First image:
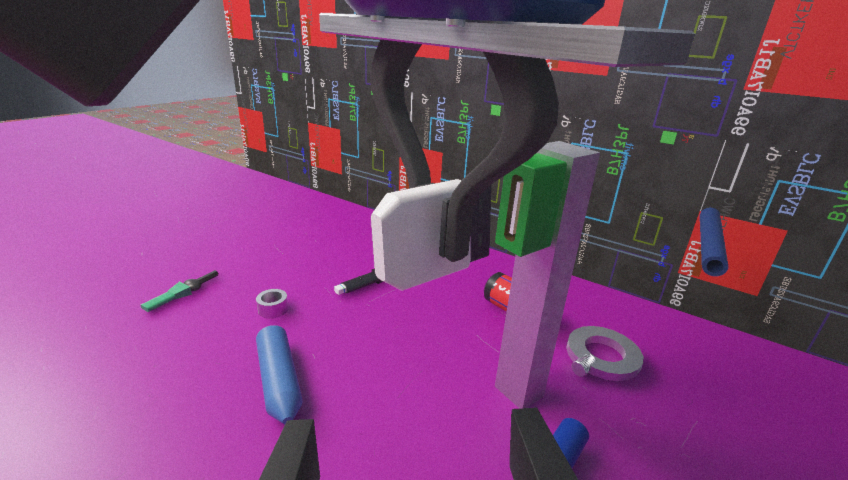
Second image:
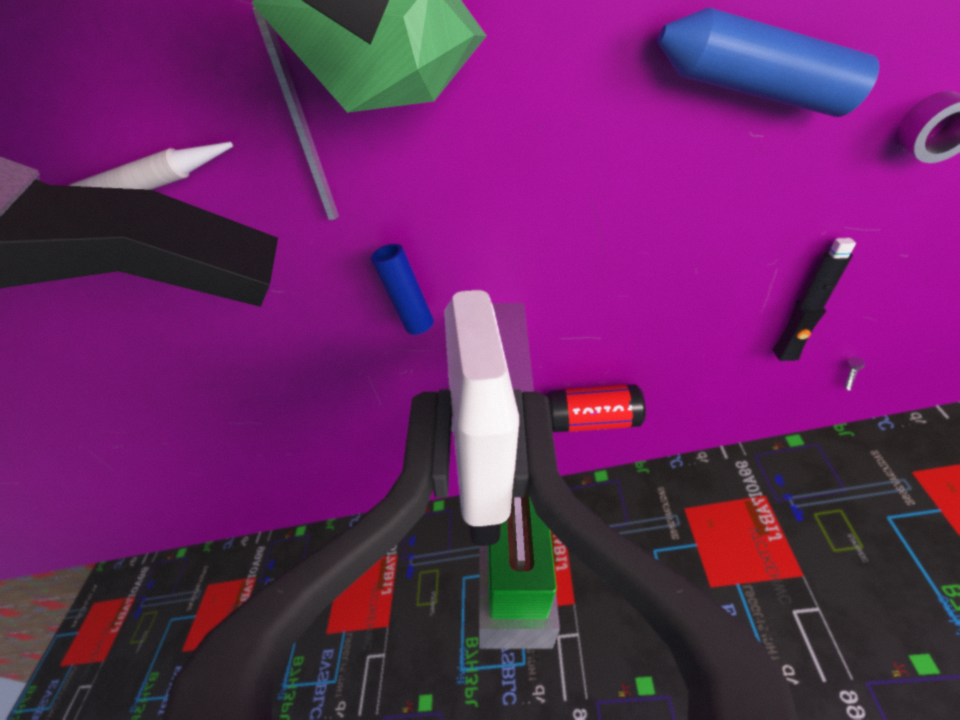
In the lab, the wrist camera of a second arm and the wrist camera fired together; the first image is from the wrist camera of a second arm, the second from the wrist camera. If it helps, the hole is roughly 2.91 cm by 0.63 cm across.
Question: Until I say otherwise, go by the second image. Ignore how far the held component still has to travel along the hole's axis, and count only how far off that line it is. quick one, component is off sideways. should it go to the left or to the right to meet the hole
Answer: to the right

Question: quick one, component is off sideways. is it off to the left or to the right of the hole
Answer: to the left

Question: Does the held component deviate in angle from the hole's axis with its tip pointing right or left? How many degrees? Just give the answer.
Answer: 0.0°

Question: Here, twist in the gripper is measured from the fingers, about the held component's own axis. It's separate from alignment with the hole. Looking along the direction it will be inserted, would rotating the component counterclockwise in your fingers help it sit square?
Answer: No

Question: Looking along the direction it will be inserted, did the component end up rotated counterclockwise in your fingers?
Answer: Yes

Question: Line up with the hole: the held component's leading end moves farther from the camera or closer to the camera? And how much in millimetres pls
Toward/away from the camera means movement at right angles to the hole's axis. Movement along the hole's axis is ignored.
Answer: 7.0 mm farther

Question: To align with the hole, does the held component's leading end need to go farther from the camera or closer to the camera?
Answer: Farther

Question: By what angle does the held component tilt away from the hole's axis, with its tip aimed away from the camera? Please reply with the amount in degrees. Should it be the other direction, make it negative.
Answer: 0.0

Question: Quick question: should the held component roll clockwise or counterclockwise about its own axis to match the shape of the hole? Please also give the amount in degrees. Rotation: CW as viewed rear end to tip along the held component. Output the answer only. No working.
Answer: 7.1° clockwise

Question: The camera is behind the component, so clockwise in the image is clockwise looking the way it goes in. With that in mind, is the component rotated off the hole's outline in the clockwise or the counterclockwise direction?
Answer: It's rotated off in the counterclockwise direction.
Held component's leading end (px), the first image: [485, 218]
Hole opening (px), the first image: [513, 209]
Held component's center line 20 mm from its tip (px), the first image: [440, 230]
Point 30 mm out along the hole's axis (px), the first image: [457, 224]
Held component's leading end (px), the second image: [478, 482]
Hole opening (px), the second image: [518, 516]
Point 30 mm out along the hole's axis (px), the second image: [526, 451]
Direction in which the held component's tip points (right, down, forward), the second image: [0.00, 0.72, 0.70]
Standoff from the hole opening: 27.1 mm
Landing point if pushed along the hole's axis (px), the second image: [478, 538]
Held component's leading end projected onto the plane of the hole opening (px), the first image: [536, 204]
